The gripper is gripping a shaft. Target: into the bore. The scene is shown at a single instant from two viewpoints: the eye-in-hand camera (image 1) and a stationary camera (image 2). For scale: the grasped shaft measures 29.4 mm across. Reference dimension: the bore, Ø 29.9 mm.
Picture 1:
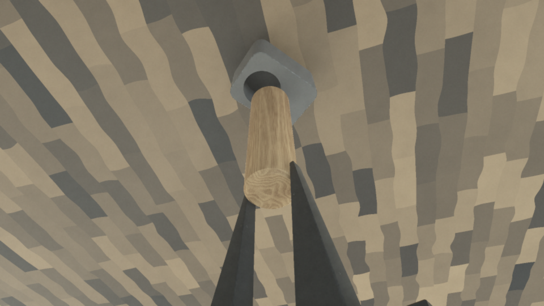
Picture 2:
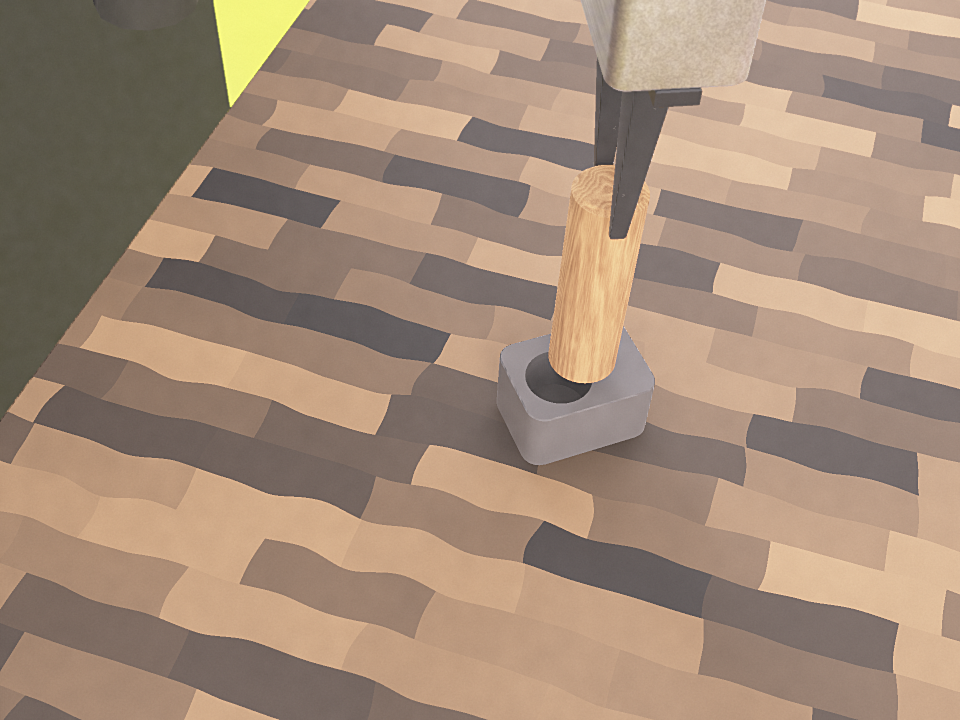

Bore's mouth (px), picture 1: (262, 89)
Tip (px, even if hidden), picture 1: (270, 102)
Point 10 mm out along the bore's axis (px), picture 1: (261, 94)
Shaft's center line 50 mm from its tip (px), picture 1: (270, 138)
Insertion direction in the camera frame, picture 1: [-0.01, -0.59, 0.81]
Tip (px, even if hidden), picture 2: (581, 359)
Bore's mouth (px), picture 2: (558, 376)
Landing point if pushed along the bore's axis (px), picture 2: (579, 374)
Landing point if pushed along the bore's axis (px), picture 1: (270, 96)
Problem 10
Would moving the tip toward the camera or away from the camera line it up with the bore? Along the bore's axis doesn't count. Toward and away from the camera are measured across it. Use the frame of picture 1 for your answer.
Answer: Toward
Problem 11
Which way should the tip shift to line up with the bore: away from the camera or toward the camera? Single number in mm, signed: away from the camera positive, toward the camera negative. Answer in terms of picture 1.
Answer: -6.6
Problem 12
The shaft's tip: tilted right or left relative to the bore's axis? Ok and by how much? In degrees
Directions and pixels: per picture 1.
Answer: 0°
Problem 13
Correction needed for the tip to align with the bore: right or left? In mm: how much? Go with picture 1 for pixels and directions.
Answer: Left, 6.5 mm
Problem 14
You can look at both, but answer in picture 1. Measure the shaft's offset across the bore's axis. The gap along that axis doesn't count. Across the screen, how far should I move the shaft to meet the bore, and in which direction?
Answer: 6.5 mm to the left
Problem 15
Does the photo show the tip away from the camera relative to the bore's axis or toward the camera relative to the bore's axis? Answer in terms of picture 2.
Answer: Away
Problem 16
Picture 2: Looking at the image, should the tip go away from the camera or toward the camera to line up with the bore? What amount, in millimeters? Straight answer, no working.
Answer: Toward, 2.9 mm
